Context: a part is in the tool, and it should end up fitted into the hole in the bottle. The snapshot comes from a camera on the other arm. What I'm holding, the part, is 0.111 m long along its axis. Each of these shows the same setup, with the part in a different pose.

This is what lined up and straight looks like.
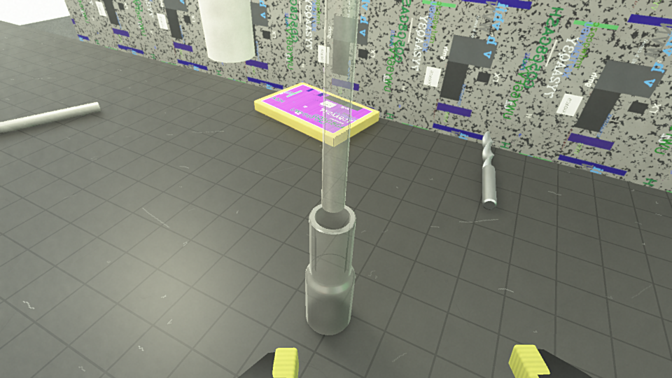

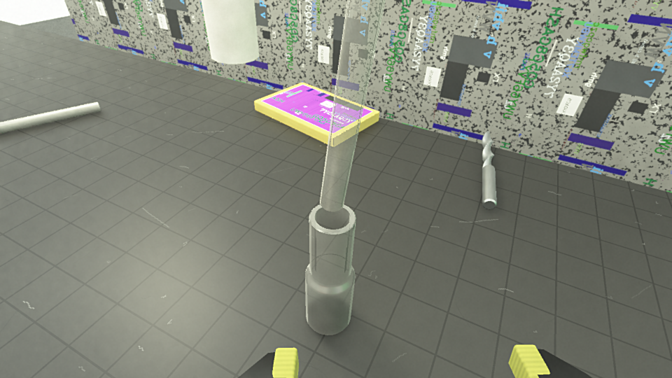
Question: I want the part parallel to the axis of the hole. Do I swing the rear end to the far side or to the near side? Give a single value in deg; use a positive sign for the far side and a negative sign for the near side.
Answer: 4.8
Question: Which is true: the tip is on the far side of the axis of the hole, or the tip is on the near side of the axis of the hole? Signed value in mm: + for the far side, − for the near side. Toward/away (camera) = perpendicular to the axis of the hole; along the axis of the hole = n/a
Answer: -2
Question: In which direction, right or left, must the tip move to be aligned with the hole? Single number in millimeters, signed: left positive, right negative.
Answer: -1
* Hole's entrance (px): (332, 216)

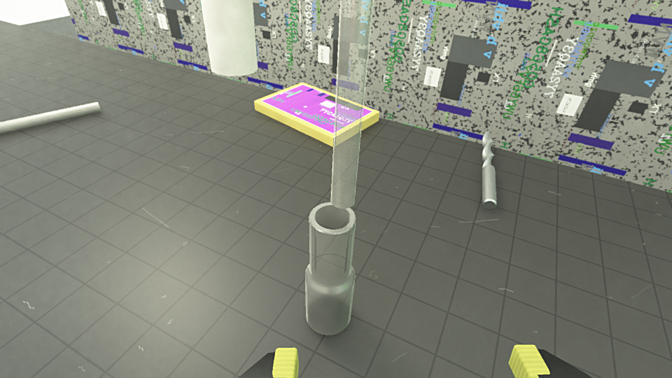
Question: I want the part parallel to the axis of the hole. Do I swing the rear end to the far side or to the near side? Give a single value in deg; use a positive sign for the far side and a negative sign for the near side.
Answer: -3.0
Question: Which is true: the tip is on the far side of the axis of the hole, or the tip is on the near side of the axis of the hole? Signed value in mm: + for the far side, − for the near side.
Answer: 0
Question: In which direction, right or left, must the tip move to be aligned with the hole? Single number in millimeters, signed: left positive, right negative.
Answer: 3
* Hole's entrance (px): (332, 216)

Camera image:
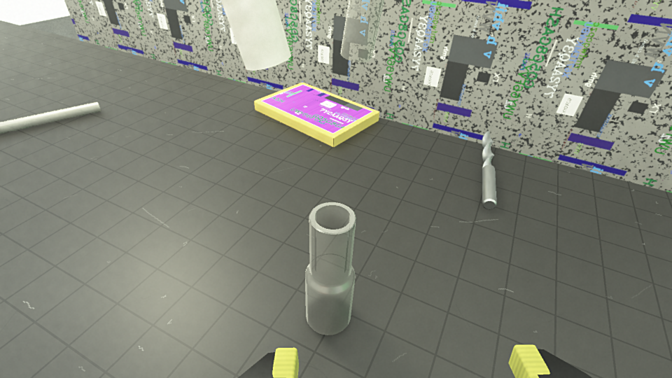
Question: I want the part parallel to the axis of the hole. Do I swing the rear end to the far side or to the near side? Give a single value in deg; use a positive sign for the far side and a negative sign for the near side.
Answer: 4.0
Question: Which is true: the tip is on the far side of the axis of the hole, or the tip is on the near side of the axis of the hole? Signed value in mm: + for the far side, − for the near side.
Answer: 0
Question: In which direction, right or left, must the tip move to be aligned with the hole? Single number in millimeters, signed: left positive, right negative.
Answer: 5
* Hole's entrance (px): (332, 216)

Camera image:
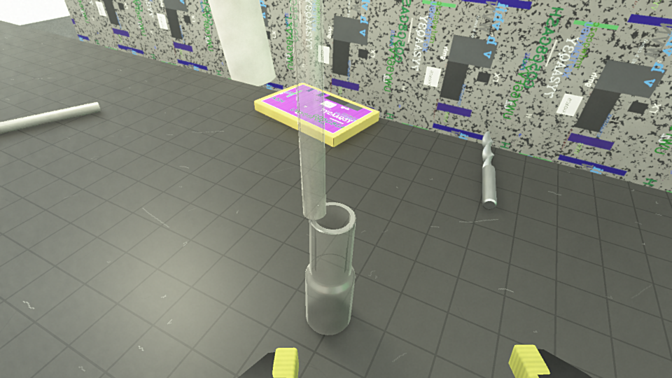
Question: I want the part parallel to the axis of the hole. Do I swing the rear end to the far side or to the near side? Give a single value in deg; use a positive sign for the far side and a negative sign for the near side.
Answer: -4.8
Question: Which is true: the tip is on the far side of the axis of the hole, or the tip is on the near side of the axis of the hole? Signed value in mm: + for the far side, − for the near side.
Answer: 2
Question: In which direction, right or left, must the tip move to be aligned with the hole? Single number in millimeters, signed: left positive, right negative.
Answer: -7
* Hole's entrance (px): (332, 216)

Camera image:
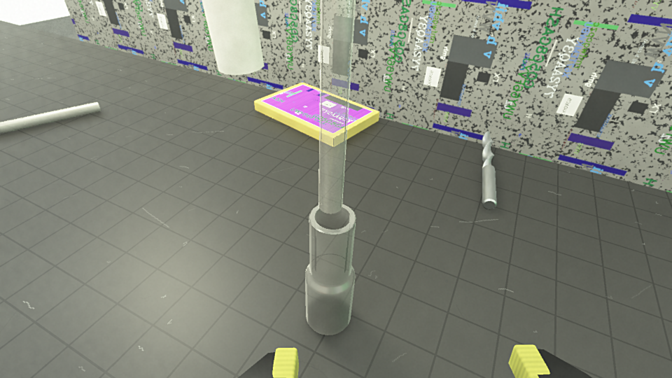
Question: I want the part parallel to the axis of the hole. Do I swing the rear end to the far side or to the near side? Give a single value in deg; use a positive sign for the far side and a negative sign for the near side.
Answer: -0.1
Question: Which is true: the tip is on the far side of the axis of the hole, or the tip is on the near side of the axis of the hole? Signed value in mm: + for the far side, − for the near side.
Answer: -1
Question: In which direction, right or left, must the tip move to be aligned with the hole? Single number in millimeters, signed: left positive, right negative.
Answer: -1
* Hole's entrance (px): (332, 216)

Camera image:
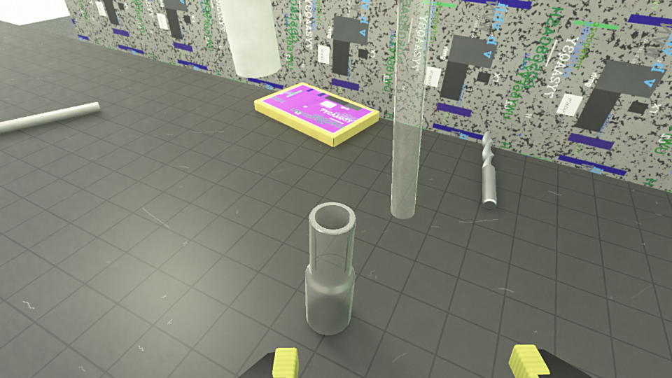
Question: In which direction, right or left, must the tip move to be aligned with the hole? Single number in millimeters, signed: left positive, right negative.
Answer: 27
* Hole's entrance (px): (332, 216)

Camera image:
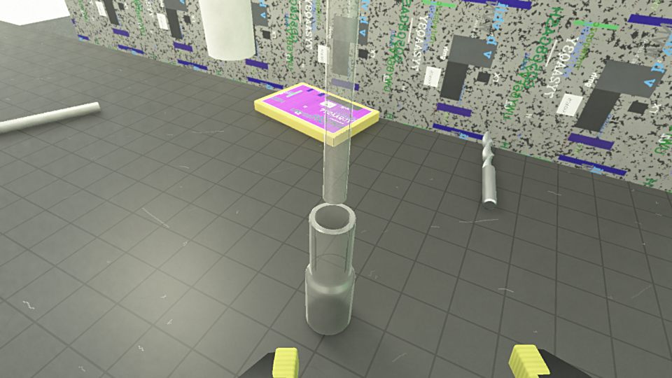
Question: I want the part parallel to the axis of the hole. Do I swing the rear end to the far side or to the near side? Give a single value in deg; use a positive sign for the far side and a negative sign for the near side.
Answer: 0.0
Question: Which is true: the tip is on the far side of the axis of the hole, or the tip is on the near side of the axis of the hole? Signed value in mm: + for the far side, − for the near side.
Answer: 2
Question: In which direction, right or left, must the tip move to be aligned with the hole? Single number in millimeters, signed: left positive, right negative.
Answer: 0
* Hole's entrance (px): (332, 216)
